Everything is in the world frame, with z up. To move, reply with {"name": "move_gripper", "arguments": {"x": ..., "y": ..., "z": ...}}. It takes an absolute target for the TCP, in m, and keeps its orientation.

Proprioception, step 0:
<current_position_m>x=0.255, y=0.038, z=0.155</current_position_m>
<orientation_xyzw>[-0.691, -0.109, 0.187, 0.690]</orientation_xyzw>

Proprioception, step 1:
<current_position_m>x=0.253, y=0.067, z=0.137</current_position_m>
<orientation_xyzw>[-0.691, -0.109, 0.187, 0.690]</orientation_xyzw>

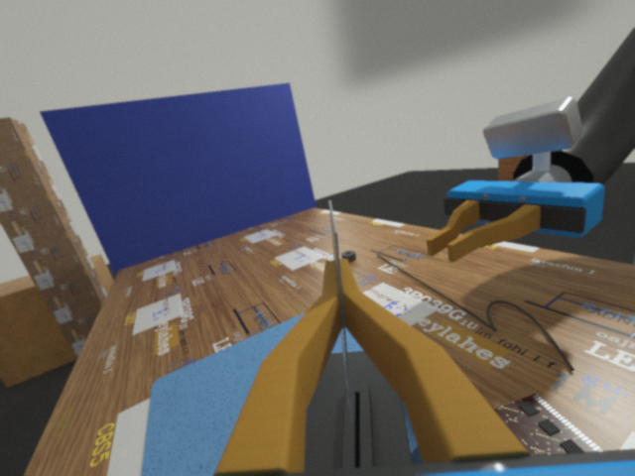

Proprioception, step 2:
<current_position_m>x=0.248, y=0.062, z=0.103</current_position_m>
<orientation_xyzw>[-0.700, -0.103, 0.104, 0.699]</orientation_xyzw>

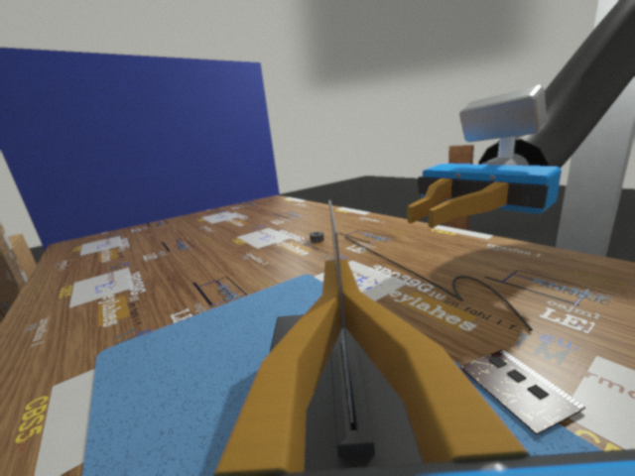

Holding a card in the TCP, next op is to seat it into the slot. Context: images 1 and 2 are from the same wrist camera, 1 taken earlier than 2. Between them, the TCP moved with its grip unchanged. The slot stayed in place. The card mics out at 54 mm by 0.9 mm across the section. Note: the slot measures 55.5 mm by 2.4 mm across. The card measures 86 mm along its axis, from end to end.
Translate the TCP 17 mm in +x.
{"name": "move_gripper", "arguments": {"x": 0.265, "y": 0.062, "z": 0.103}}

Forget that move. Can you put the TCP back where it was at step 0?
{"name": "move_gripper", "arguments": {"x": 0.255, "y": 0.038, "z": 0.155}}

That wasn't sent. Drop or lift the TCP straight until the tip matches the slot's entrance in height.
{"name": "move_gripper", "arguments": {"x": 0.248, "y": 0.062, "z": 0.099}}
